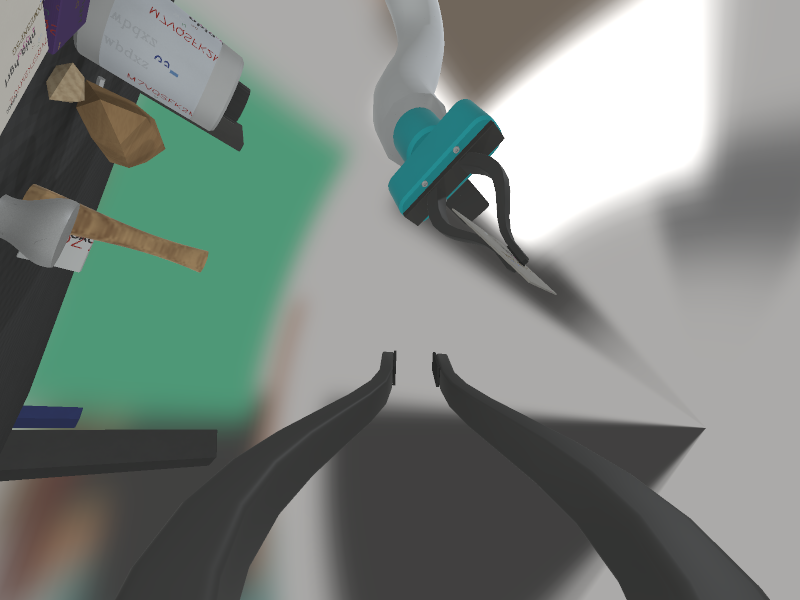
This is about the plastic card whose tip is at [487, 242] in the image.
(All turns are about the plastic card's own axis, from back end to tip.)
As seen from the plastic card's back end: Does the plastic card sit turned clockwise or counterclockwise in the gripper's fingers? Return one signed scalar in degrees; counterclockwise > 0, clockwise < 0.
-7
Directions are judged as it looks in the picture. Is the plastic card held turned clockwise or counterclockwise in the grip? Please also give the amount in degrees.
Counterclockwise, 7°
